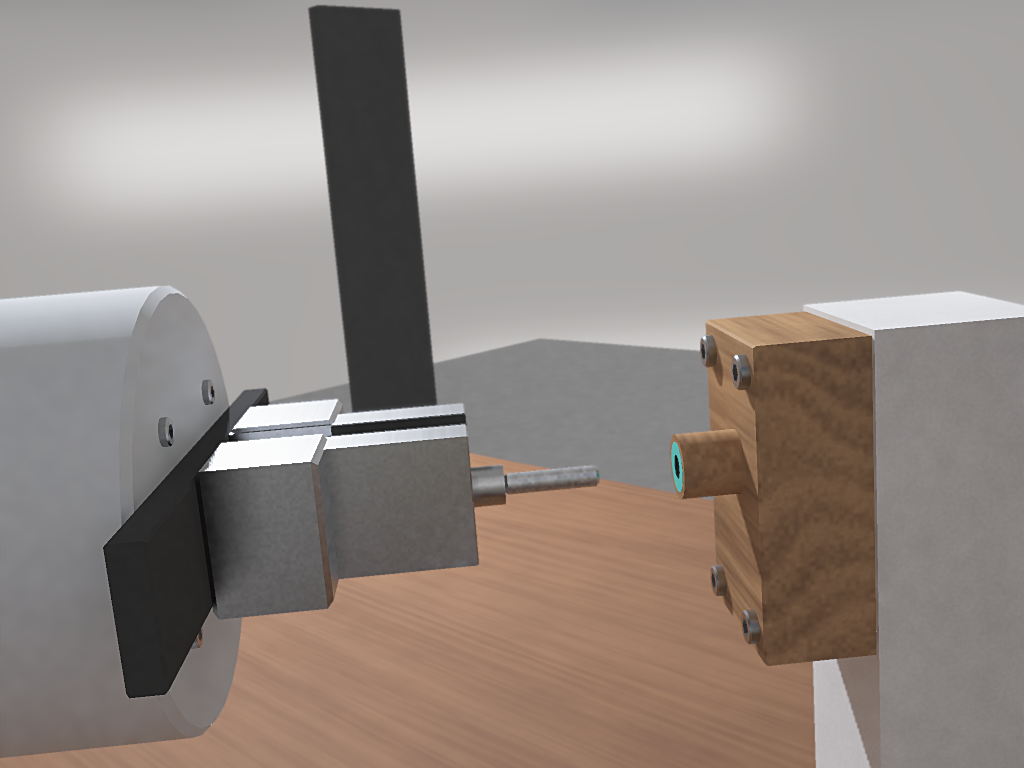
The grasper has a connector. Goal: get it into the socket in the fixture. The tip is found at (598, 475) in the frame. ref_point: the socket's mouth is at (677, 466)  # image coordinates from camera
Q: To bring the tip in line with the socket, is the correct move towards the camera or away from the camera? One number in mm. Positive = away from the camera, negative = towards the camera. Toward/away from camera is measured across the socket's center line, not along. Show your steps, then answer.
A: Tip at (598, 475), socket at (677, 466)
Gap along the axis ≈ 15.2 mm
Pushed straight in, it lands at (677, 467)
Its miss has a component of 0.2 px towards the camera
Scale that way ≈ 1.03 px/mm
Offset = 0.2 / 1.03 = 0.2 mm
Final answer: 0.2

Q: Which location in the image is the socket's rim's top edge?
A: (675, 454)

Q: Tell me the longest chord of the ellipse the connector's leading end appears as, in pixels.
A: 15 px

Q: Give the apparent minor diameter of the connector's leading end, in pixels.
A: 2 px

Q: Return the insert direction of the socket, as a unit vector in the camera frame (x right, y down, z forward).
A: [0.99, -0.09, 0.05]

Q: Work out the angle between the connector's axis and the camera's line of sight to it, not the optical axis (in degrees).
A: 83 degrees

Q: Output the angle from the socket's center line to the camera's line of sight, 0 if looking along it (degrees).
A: 79 degrees

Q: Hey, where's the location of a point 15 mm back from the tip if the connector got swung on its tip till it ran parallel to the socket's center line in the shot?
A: (519, 482)
